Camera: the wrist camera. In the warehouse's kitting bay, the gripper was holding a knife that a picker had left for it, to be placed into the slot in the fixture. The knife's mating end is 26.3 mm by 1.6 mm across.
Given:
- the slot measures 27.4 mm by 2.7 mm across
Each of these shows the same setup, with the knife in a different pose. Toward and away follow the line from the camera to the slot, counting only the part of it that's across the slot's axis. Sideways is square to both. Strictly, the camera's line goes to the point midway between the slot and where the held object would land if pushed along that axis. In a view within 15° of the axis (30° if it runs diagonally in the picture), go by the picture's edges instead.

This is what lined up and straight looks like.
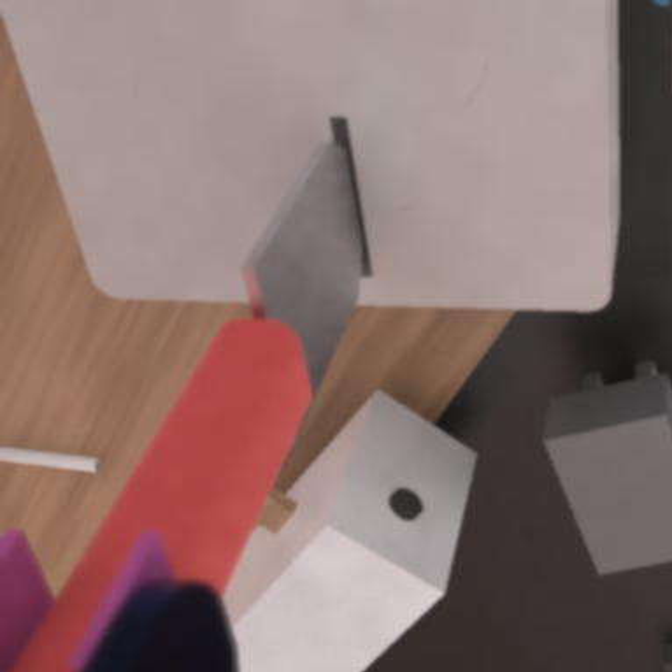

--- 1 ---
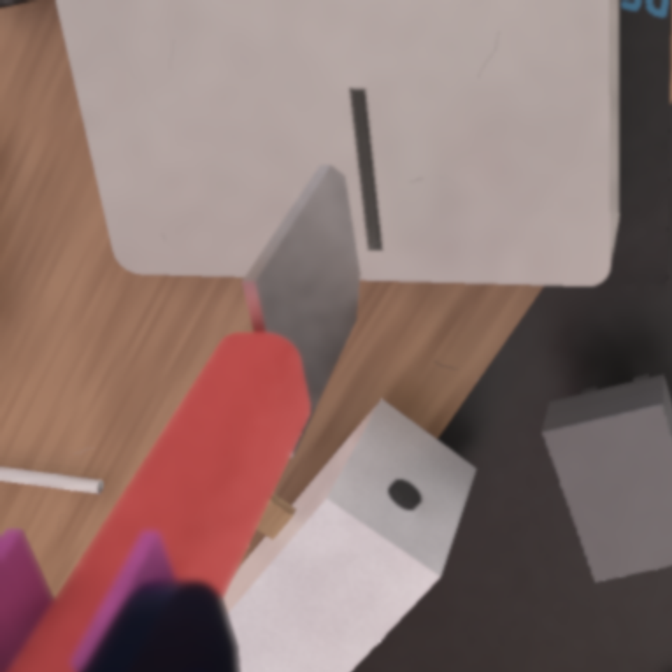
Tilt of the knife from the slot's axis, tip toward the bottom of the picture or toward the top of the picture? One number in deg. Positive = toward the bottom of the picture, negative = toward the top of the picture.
-7

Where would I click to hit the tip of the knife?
(350, 225)

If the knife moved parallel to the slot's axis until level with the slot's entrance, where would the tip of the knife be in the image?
(369, 204)

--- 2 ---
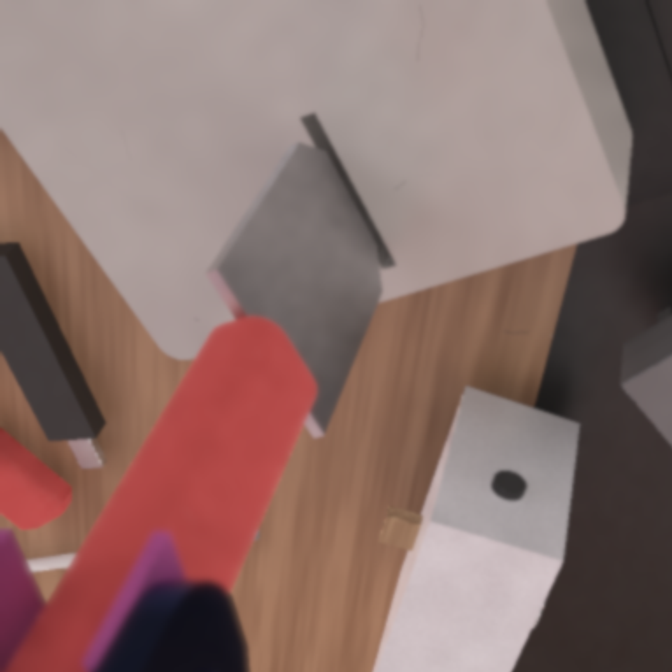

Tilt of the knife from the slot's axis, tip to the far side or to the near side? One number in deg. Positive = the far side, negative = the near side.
0

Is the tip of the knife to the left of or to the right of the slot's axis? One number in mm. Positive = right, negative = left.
0.3

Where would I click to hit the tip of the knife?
(349, 199)

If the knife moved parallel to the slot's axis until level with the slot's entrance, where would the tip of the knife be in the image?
(351, 196)

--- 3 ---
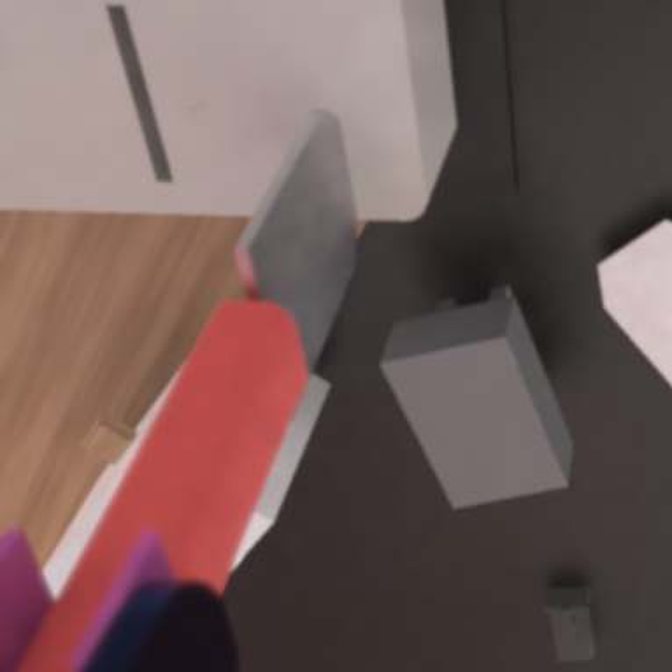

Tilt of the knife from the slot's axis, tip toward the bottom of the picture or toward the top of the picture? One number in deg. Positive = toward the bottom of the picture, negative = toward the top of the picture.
-2

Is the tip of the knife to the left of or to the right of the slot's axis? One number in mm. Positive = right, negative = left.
29.6

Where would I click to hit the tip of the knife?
(346, 168)

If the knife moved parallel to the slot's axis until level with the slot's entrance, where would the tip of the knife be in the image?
(348, 163)

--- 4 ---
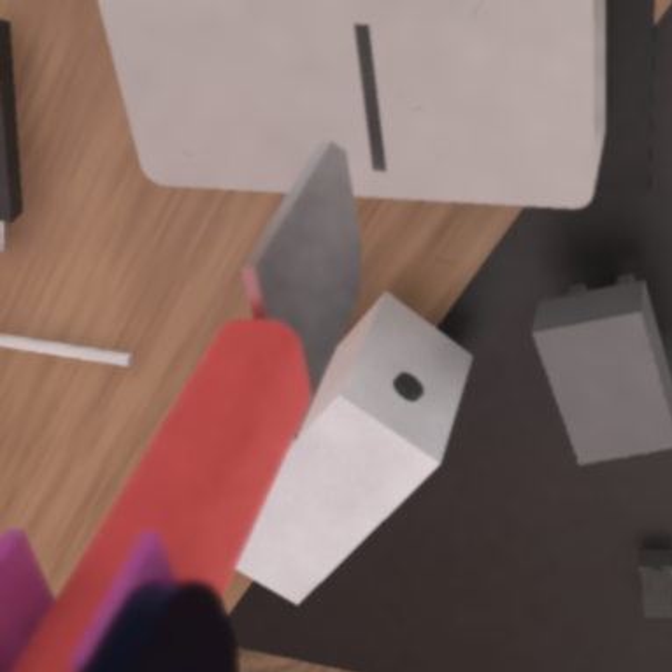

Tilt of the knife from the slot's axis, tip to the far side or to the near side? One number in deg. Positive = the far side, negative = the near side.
0

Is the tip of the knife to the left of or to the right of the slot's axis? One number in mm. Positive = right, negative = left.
5.8

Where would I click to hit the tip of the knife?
(352, 201)

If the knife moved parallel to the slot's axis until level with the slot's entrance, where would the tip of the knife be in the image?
(402, 113)

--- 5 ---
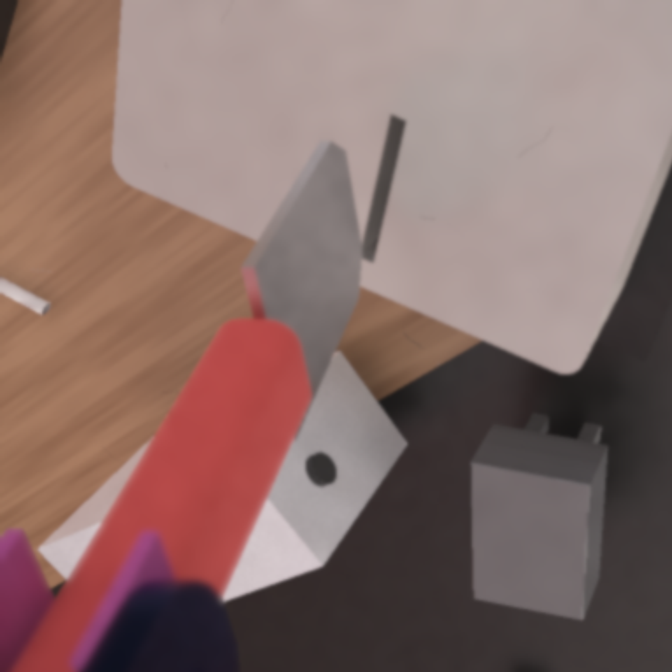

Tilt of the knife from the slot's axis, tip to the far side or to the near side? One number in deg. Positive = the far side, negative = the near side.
6

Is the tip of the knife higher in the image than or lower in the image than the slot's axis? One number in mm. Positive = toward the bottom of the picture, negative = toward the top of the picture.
-2.0

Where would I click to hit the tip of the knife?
(352, 201)

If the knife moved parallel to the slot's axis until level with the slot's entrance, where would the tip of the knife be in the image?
(373, 182)

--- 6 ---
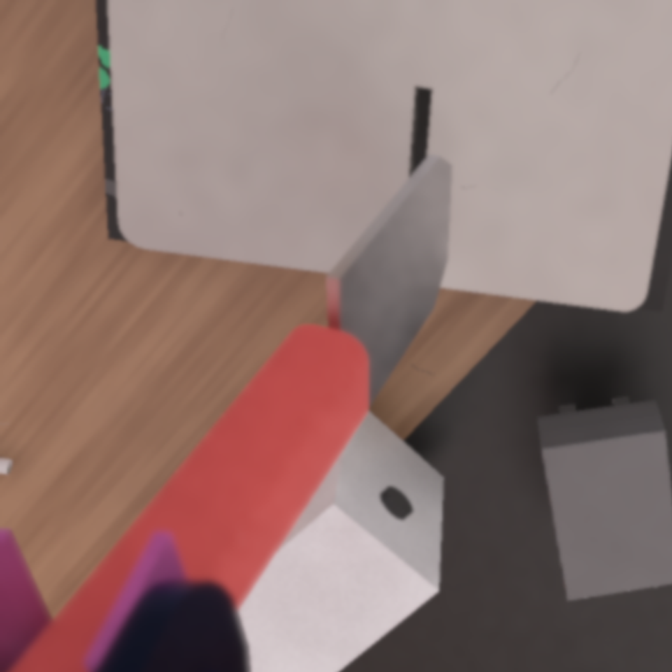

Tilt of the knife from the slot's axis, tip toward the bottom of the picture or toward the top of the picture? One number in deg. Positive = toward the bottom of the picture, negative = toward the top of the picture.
-8

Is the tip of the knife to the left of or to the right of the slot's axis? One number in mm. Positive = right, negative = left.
4.6

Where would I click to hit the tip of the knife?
(447, 213)

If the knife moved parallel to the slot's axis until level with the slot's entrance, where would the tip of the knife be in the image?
(448, 199)

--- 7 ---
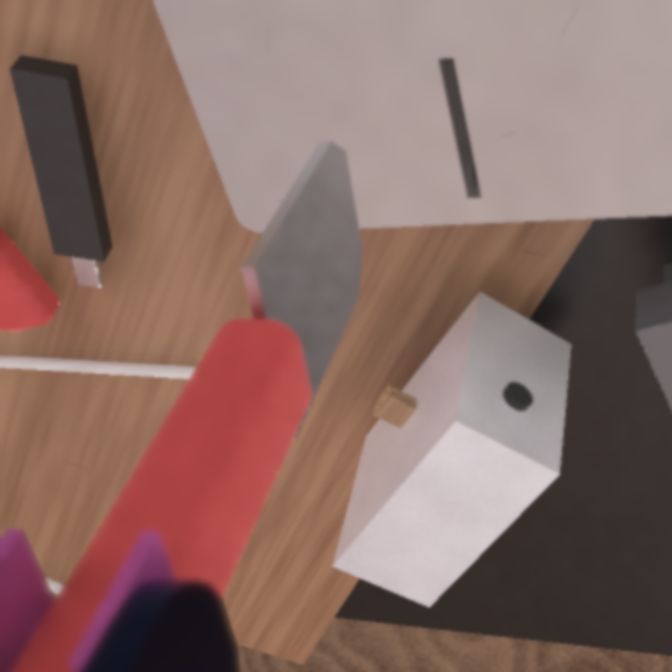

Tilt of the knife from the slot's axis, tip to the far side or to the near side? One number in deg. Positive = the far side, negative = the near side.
6

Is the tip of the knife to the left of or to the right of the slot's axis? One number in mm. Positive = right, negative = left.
-13.9

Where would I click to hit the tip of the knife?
(352, 201)

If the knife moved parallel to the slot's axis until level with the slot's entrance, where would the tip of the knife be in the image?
(381, 113)
